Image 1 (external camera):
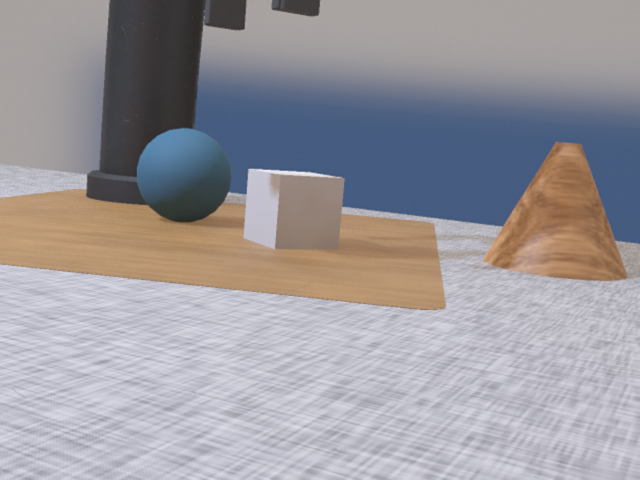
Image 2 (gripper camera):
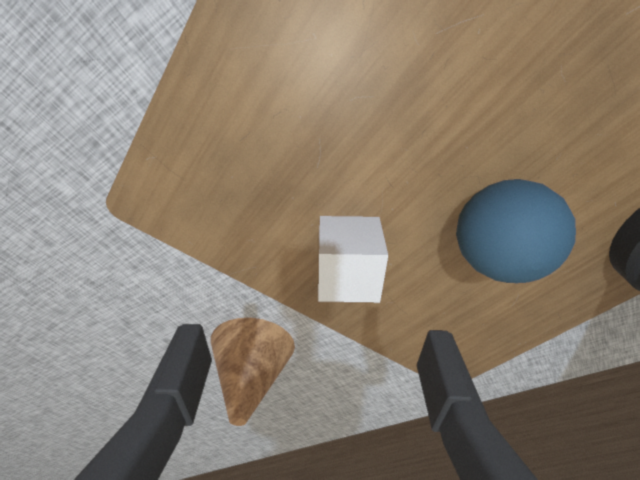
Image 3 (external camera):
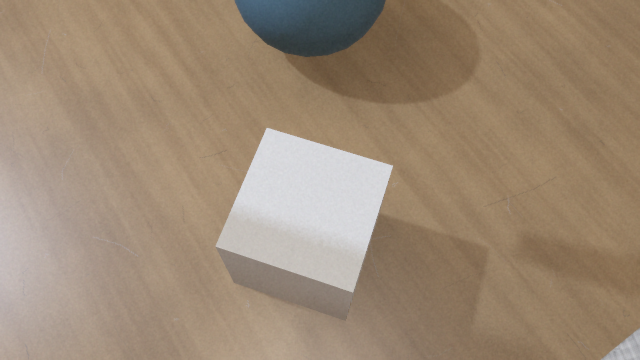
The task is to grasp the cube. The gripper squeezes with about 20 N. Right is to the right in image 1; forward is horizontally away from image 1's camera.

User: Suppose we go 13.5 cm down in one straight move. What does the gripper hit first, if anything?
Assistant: The table
